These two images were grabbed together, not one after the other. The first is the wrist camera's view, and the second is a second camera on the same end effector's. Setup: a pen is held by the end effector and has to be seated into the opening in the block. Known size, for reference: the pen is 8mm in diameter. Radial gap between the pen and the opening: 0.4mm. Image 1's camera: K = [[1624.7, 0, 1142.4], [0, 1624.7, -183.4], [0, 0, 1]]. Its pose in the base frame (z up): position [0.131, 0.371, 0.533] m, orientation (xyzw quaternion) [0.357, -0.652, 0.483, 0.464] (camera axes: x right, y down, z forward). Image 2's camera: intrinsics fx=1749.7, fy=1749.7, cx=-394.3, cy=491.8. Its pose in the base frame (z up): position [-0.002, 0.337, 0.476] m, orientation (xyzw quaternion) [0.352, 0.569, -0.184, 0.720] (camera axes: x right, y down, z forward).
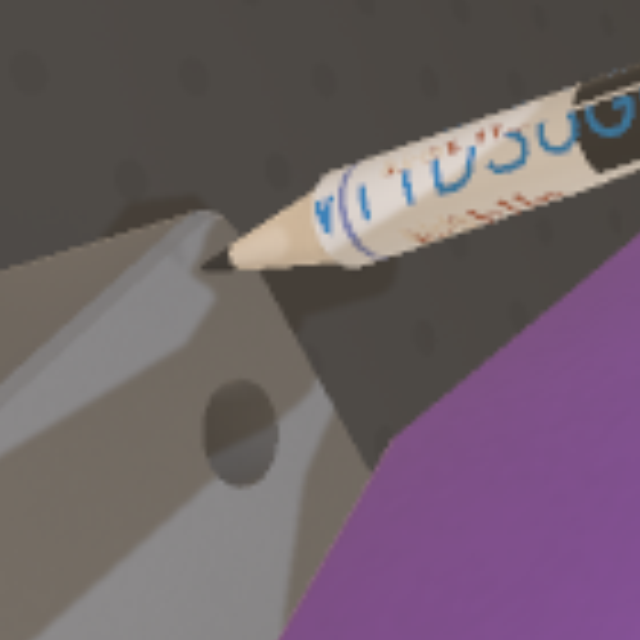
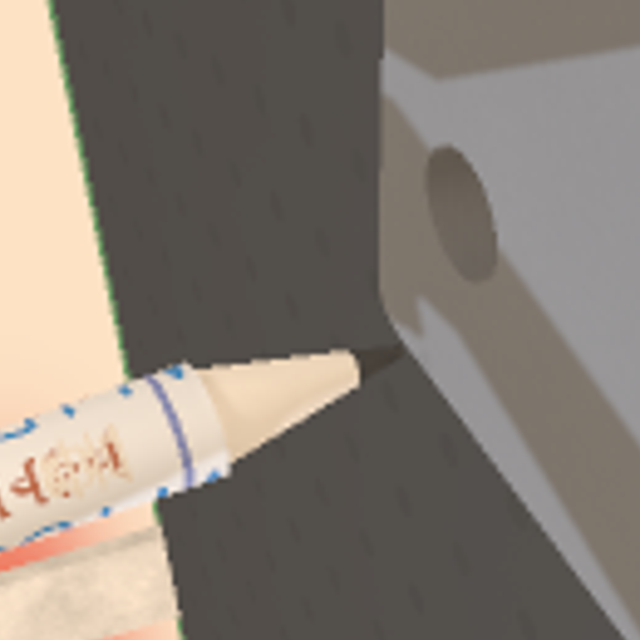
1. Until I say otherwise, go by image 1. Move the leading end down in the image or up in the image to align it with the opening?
Down
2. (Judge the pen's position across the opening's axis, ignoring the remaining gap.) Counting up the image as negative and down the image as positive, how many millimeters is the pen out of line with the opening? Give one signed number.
-13.6 mm
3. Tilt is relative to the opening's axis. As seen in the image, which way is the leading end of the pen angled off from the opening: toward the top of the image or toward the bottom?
bottom
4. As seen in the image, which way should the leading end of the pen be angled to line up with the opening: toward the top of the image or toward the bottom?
top
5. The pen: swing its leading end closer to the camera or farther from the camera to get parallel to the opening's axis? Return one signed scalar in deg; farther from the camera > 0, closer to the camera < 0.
-2
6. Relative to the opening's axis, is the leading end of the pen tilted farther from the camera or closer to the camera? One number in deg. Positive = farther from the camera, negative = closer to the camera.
+2
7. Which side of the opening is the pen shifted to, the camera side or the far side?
The camera side, 2.4 mm.
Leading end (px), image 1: [205, 267]
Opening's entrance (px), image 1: [241, 432]
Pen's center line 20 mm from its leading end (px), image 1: [419, 193]
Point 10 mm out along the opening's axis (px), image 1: [350, 400]
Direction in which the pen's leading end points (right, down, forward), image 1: [-0.93, 0.33, 0.13]
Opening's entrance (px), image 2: [460, 215]
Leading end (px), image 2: [401, 350]
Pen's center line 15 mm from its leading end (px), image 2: [180, 427]
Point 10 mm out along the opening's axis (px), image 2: [293, 267]
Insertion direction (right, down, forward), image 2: [0.95, -0.30, -0.11]
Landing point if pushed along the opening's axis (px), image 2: [425, 343]
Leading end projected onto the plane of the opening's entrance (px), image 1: [188, 273]
